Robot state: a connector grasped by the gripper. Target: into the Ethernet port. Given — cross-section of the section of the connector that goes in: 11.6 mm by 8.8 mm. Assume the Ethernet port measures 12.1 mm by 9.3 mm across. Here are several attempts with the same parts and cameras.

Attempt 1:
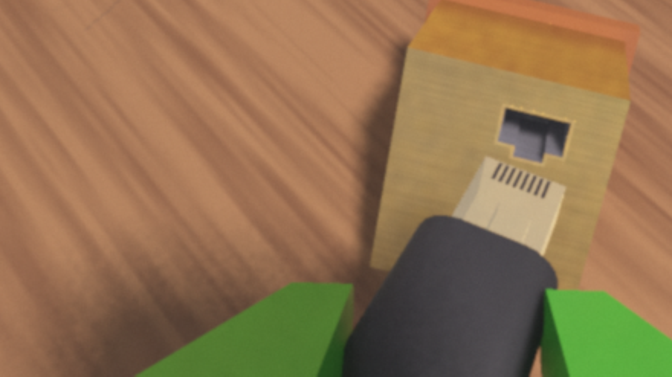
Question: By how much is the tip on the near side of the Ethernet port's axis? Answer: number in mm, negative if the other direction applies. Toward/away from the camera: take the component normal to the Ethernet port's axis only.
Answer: 7.2

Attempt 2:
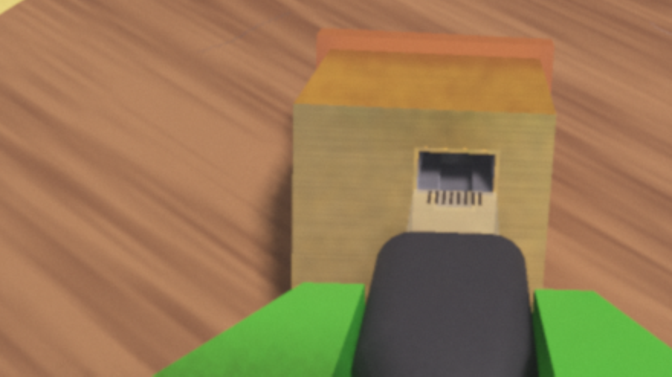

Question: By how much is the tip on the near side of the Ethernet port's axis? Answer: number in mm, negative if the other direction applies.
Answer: 0.0

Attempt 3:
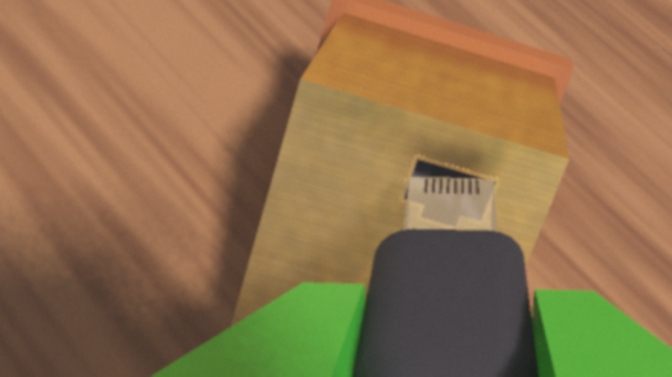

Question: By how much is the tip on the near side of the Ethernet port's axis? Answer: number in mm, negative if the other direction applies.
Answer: 2.2
